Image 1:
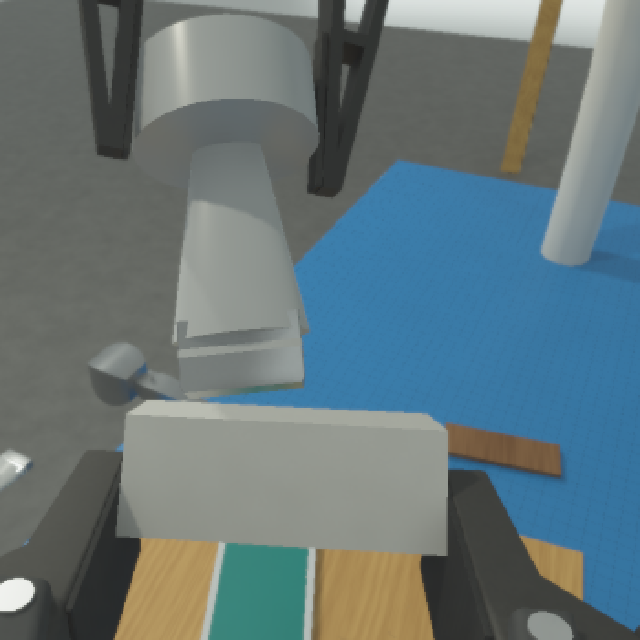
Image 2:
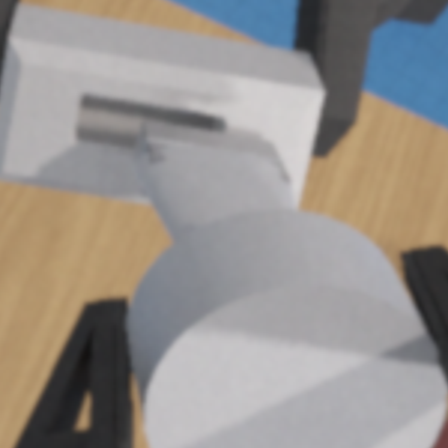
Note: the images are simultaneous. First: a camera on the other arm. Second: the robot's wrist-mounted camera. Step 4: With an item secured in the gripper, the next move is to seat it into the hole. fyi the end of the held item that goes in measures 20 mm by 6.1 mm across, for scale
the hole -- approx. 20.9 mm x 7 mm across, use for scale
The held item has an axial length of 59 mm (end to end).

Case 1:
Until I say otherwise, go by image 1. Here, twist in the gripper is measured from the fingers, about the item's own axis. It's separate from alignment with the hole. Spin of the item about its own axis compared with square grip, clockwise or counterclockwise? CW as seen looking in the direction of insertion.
Clockwise

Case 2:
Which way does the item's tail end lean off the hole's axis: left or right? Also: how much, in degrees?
Left, 7.6°

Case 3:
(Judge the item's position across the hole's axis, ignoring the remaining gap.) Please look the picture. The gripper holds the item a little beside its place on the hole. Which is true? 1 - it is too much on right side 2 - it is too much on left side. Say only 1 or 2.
2

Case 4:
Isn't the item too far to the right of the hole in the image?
No

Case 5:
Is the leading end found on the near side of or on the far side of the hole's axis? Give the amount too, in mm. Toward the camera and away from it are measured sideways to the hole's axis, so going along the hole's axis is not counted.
Far side, 0.3 mm

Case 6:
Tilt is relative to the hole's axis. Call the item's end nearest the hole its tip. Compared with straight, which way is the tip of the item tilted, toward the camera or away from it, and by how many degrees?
Toward the camera, 3.9°

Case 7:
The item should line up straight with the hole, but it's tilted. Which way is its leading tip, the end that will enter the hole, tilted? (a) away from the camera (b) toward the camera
b
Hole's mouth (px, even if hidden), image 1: (293, 411)
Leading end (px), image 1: (244, 390)
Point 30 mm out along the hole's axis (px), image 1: (301, 233)
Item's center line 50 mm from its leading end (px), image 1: (224, 118)
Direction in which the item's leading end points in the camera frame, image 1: [0.08, 0.97, -0.23]
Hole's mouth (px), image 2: (147, 130)
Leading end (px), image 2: (202, 148)
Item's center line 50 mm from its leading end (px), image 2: (279, 356)
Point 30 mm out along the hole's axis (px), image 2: (151, 220)
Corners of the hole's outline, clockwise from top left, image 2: (81, 96), (222, 120), (213, 164), (72, 141)
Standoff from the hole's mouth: 3.0 mm
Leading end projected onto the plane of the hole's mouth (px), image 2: (201, 140)
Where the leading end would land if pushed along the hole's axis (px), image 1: (243, 409)

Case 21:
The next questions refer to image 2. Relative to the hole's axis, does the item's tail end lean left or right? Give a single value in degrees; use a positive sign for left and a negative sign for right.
-6.4

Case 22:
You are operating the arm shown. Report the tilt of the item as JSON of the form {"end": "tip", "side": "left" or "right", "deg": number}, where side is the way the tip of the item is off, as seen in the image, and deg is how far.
{"end": "tip", "side": "left", "deg": 6.4}
